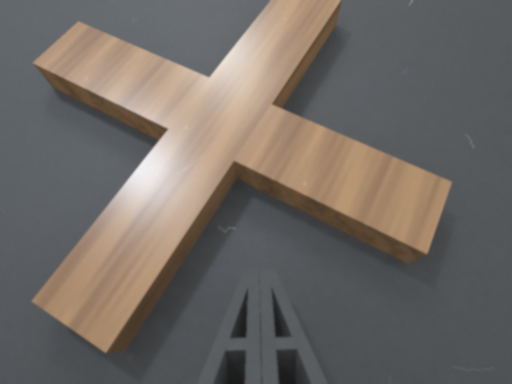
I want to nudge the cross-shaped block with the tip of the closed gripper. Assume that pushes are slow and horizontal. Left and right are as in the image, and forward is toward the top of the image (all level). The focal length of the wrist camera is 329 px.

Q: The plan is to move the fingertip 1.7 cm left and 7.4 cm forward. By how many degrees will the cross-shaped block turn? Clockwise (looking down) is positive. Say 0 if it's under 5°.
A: 0
